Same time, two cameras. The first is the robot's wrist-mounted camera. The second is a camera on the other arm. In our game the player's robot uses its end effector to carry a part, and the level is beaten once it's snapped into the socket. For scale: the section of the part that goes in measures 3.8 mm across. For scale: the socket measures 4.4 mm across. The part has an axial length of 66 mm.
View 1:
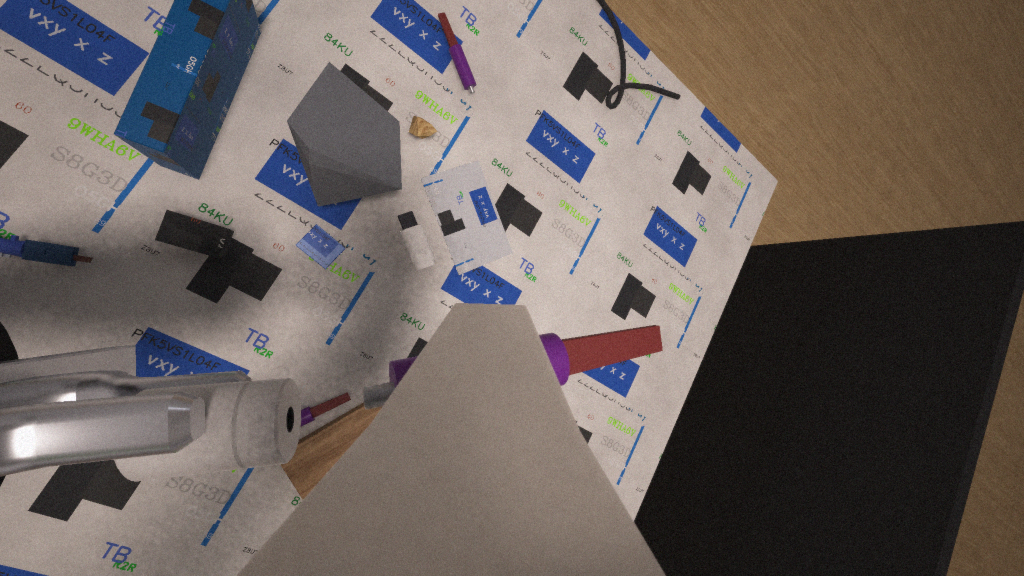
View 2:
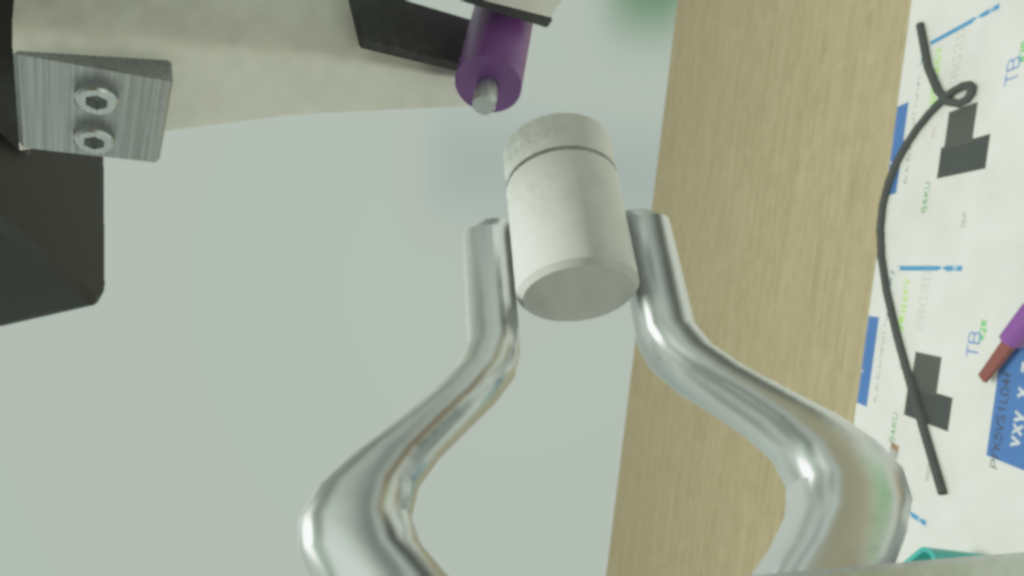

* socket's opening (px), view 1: (290, 419)
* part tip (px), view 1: (363, 398)
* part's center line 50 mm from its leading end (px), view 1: (602, 349)
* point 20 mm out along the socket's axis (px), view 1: (400, 408)
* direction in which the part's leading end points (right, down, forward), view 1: [-0.91, 0.11, -0.40]
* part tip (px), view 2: (483, 105)
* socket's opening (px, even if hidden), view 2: (556, 150)
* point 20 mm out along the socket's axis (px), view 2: (542, 55)
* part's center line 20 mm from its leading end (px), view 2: (499, 32)
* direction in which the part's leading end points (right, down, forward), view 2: [-0.12, 0.81, -0.57]
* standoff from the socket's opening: 14.5 mm
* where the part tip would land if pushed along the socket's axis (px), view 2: (488, 175)
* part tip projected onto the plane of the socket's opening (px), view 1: (271, 407)
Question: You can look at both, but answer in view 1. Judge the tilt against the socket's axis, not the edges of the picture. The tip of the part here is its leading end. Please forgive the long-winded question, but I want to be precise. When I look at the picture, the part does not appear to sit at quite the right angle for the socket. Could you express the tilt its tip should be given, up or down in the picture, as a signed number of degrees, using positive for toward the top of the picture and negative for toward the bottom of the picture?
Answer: +7°
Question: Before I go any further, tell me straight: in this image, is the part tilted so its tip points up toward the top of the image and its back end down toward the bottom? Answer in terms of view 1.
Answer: No
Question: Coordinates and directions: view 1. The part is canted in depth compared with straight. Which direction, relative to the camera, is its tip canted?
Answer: Toward the camera
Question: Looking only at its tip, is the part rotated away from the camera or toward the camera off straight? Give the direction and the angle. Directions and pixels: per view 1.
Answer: Toward the camera, 10°
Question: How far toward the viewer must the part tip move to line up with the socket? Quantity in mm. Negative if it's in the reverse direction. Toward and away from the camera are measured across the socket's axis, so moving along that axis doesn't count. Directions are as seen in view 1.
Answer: -10.7
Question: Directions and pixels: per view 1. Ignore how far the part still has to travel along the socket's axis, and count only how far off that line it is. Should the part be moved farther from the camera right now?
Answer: Yes
